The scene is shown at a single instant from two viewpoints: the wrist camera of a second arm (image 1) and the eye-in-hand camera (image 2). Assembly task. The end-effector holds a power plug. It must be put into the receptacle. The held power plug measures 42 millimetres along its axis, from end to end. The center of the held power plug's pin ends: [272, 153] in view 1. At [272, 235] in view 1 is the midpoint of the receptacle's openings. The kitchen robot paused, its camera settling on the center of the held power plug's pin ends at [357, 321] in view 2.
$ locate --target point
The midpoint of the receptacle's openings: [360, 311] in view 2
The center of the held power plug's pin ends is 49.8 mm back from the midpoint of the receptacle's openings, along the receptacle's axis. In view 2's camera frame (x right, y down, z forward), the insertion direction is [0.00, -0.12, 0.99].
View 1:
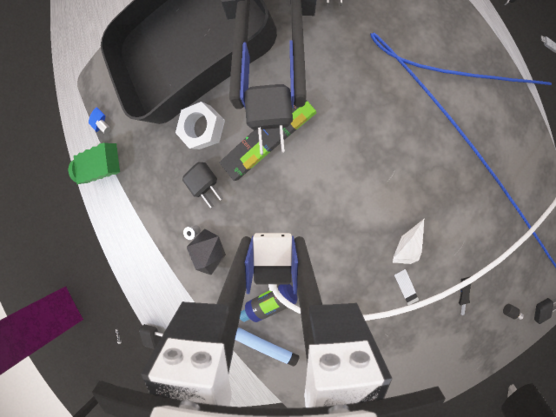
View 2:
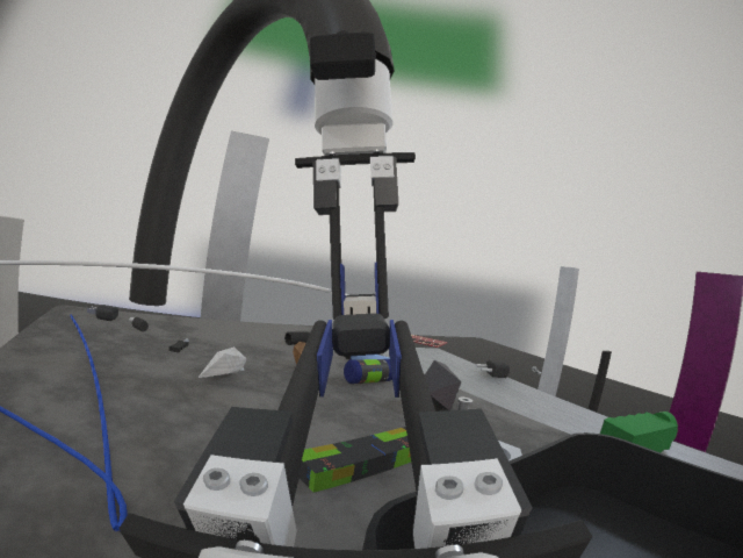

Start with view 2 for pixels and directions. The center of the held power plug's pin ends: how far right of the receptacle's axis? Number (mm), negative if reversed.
-0.2
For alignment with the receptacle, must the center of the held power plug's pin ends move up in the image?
no
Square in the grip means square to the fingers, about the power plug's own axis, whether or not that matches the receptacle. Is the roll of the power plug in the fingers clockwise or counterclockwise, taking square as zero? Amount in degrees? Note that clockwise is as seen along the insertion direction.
2.7° counterclockwise
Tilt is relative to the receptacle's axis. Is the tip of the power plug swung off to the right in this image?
No.
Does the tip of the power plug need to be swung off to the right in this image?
Yes.
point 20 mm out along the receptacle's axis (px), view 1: [272, 203]
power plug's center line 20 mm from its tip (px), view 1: [269, 121]
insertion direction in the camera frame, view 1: [0.00, 1.00, 0.08]
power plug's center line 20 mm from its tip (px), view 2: [359, 329]
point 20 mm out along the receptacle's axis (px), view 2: [359, 317]
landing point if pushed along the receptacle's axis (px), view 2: [359, 305]
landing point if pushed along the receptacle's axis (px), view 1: [272, 236]
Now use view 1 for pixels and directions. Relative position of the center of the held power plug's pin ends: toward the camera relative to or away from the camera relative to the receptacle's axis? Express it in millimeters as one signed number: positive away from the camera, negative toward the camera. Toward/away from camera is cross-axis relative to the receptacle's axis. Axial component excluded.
-4.3
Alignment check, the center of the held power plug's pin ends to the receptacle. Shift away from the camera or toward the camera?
away
